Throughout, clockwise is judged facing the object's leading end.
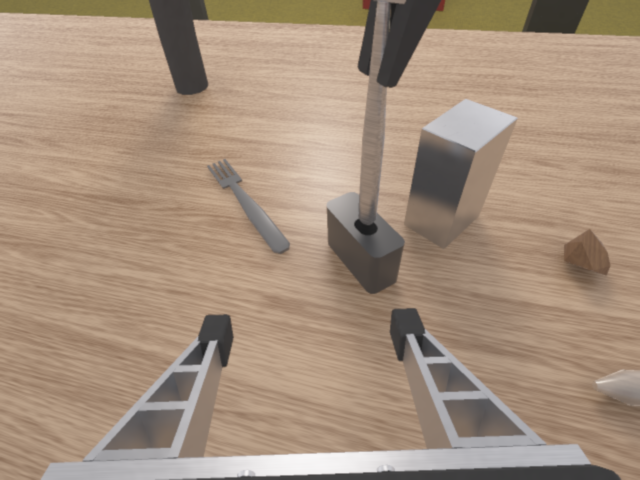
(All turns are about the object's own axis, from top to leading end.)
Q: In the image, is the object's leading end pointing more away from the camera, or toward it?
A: away
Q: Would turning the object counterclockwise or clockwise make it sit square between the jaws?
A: counterclockwise
